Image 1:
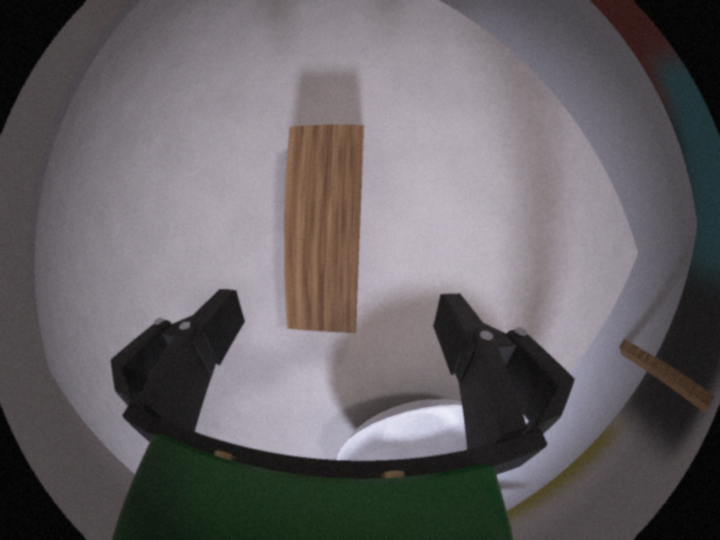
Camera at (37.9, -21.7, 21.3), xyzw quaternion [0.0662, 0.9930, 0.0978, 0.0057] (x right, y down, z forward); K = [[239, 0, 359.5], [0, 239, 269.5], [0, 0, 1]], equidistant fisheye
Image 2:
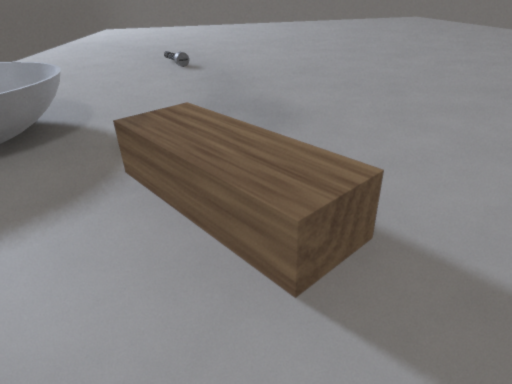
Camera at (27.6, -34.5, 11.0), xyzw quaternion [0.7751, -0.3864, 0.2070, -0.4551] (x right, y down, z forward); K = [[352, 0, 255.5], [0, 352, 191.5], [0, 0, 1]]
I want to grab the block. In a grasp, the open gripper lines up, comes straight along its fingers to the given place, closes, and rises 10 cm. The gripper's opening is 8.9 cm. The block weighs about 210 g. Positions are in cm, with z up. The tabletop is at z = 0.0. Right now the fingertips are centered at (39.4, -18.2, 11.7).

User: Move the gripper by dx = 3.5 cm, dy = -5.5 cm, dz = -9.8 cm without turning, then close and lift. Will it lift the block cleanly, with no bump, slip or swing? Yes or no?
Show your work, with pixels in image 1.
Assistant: Open fingertips: (247, 210) and (349, 207)
Their height above the table: 1.9 cm
Way in: a finger hits the block at (360, 225).
Answer: No

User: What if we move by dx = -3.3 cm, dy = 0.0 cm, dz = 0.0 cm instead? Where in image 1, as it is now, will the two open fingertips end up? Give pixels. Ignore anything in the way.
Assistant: (306, 299) and (498, 298)

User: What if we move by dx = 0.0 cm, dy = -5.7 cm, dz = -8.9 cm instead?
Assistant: (280, 199) and (393, 198)

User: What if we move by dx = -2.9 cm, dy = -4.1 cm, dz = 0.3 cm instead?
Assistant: (280, 204) and (493, 211)
